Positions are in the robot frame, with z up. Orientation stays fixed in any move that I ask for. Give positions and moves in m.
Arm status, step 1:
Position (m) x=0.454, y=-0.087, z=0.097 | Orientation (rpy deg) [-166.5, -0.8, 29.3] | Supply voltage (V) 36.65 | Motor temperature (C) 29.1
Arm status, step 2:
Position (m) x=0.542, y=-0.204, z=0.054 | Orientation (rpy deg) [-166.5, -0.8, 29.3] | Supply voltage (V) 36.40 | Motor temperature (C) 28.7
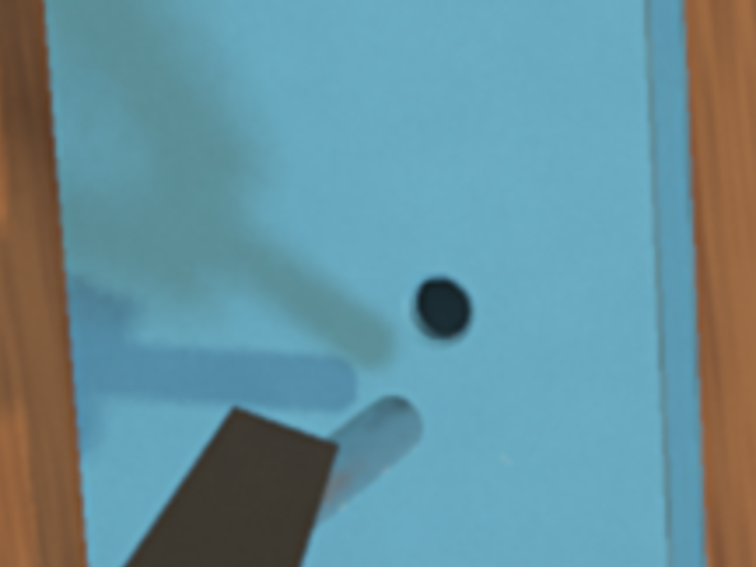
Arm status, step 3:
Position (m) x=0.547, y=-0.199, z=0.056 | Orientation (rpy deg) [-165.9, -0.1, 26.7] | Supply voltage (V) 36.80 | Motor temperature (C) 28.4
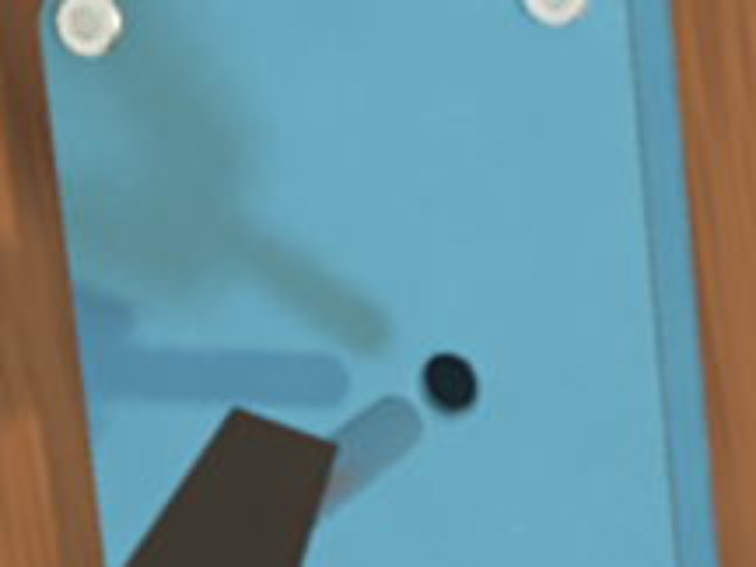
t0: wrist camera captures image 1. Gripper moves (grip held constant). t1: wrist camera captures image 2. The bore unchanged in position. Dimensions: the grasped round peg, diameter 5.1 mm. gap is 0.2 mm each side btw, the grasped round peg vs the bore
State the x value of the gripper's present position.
0.547 m
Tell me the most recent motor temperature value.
28.4 C
